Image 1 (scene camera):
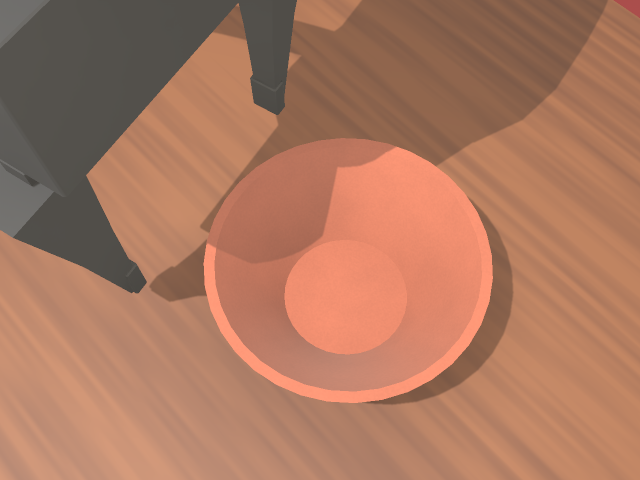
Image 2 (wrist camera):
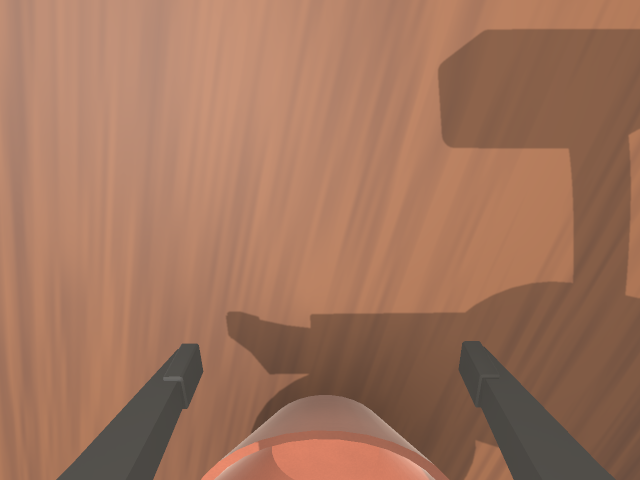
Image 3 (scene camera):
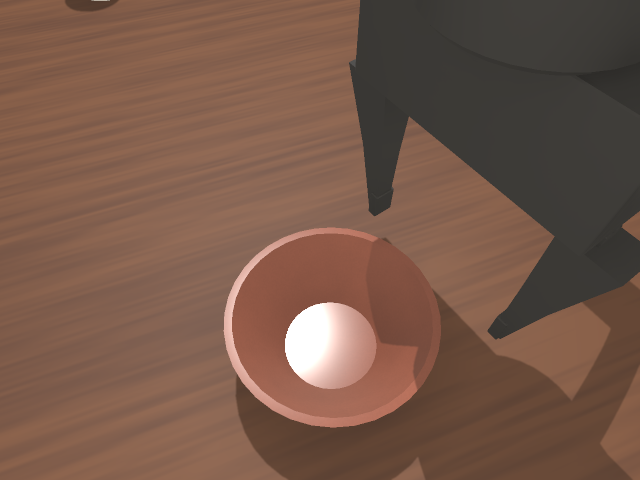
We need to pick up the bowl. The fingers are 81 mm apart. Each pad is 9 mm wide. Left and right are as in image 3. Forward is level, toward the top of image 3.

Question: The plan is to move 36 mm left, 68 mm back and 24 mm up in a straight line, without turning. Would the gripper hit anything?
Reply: Yes
